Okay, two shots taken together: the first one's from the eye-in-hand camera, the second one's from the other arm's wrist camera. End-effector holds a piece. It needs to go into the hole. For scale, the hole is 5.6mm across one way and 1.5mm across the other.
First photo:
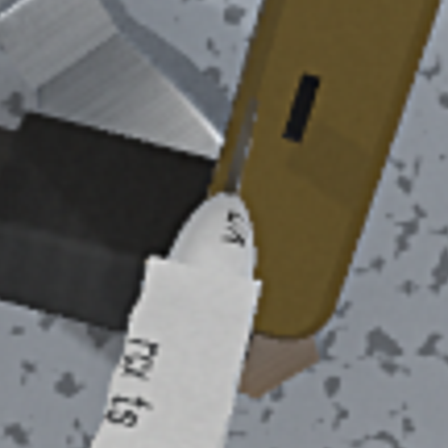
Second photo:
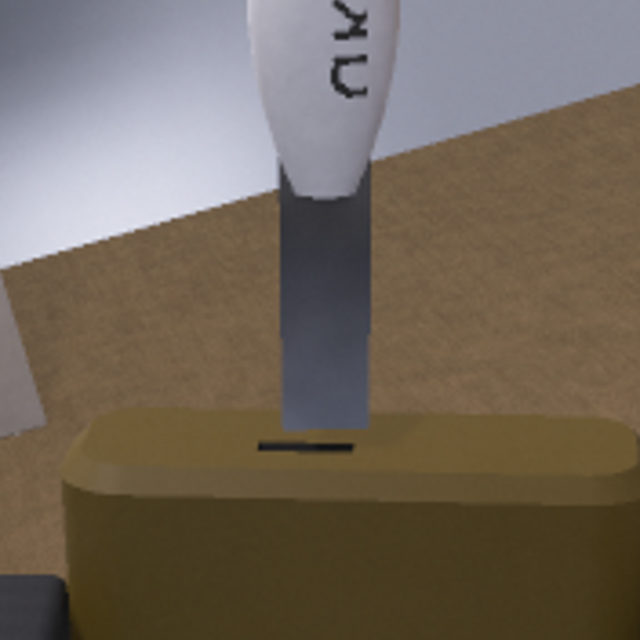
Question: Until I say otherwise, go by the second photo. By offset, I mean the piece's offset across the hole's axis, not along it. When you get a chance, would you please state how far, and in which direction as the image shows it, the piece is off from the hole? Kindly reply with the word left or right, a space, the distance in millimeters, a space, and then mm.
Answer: right 1.2 mm
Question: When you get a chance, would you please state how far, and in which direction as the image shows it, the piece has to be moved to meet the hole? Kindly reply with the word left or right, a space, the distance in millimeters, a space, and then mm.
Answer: left 1.2 mm
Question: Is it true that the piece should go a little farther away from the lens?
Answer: Yes
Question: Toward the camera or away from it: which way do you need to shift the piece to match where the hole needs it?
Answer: Away
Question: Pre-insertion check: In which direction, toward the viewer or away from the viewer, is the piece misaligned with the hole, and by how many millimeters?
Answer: Toward the viewer, 3.6 mm
